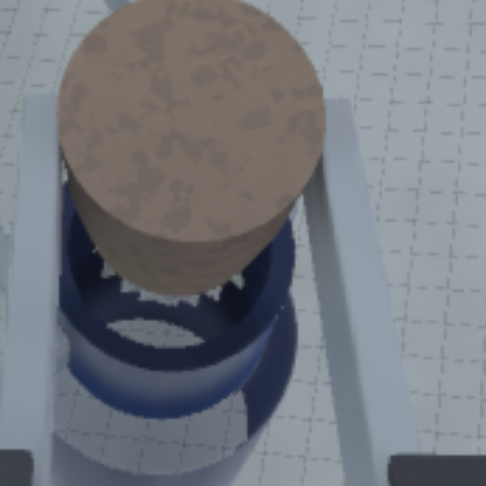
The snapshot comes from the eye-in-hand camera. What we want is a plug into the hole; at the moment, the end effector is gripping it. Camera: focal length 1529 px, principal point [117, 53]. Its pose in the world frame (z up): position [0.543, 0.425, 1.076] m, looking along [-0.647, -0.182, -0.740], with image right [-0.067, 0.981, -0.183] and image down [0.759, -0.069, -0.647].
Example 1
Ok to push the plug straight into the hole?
Yes. It's lined up and straight, so slide it straight in.
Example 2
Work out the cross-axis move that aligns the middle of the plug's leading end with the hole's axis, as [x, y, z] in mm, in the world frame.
[0.0, 0.0, 0.0]
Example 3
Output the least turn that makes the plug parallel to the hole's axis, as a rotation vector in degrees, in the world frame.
[0, 0, 0]
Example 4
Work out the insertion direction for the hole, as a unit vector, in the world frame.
[-0.29, -0.21, -0.93]
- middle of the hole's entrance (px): [169, 245]
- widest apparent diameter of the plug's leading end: 177 px
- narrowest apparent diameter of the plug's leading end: 168 px
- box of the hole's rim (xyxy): [68, 150, 271, 346]
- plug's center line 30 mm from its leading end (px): [189, 123]
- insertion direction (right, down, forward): [-0.02, 0.40, 0.92]
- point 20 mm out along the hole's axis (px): [177, 199]
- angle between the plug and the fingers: 59°
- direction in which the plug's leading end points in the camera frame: [-0.02, 0.40, 0.92]
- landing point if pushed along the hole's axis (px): [169, 245]
